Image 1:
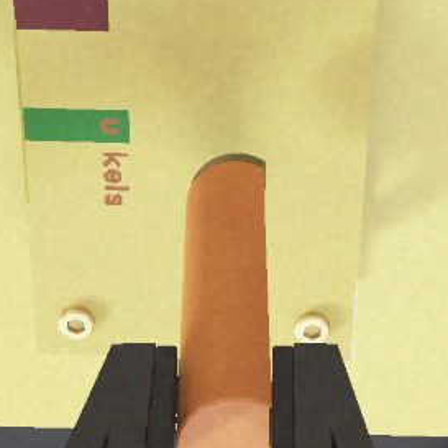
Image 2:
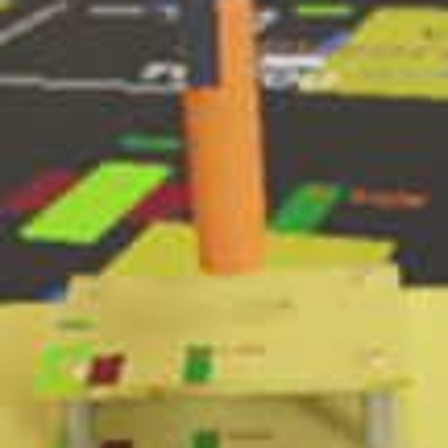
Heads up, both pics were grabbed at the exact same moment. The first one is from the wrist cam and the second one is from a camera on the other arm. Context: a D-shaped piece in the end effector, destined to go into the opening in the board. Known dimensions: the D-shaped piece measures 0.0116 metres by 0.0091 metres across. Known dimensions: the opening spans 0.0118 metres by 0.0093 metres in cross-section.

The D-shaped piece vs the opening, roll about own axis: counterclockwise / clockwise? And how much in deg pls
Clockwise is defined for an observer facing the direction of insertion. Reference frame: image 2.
Counterclockwise, 2 deg
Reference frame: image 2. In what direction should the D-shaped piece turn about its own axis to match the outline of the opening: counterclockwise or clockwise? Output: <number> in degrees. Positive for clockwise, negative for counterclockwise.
2
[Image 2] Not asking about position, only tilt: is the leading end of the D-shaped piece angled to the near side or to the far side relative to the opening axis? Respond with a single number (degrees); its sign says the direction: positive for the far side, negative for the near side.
-1
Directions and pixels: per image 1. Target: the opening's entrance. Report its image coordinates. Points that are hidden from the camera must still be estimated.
(237, 195)
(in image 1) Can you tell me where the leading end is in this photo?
(235, 204)
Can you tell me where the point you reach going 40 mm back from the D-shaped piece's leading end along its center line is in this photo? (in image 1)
(236, 411)
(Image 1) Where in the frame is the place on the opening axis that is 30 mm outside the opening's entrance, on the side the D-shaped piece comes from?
(231, 334)
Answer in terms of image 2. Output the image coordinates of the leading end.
(232, 263)
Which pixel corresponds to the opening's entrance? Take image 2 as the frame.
(258, 308)
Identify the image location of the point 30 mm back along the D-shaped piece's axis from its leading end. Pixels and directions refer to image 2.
(220, 96)
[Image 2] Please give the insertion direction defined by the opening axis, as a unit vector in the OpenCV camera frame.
[0.07, 0.92, 0.38]
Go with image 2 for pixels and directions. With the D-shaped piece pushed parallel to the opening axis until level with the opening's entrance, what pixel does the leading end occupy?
(235, 309)
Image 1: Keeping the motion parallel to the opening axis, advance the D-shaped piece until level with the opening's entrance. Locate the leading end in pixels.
(236, 167)
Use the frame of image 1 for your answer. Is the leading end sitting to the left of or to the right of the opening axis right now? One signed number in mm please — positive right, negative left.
0
